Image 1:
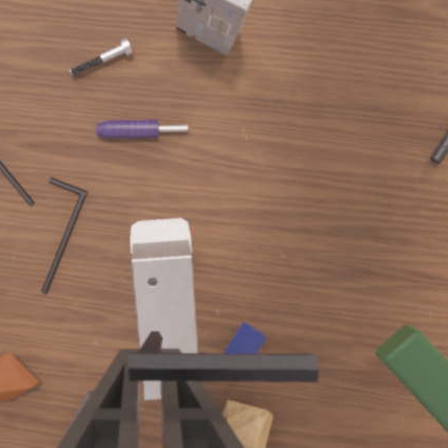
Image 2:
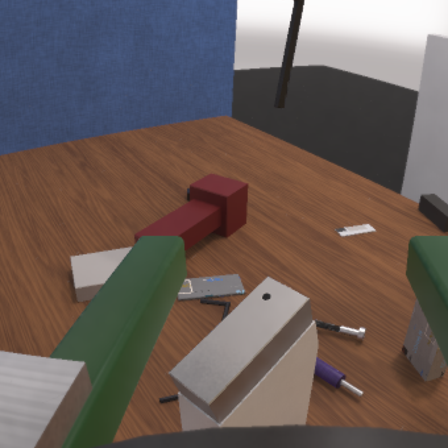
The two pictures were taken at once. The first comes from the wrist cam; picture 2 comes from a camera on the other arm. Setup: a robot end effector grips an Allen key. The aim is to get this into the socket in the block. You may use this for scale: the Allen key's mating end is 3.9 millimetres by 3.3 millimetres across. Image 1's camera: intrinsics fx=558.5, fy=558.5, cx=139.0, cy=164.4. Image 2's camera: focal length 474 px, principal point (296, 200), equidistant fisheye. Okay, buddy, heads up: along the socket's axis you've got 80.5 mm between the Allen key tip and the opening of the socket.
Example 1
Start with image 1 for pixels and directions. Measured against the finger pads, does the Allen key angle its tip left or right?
Right

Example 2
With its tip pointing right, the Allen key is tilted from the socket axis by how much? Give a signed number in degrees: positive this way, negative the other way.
1.5

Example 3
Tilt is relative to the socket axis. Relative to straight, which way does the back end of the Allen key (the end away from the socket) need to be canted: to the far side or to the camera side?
Far side

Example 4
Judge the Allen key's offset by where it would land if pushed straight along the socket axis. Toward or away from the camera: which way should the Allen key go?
Away from the camera

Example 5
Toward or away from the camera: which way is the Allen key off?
Toward the camera
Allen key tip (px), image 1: (155, 338)
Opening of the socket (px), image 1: (152, 282)
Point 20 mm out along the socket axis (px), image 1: (153, 306)
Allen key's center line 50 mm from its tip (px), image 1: (147, 356)
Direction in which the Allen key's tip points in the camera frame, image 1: [0.05, 0.24, 0.97]
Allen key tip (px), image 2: (279, 107)
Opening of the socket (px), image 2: (266, 296)
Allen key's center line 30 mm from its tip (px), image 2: (295, 23)
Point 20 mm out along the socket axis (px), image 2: (258, 265)
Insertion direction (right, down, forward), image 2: [0.11, 0.77, 0.63]
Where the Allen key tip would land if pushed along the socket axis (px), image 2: (301, 264)
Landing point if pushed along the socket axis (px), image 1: (152, 226)

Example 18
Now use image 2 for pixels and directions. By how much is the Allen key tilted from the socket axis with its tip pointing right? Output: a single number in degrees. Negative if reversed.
-19.7
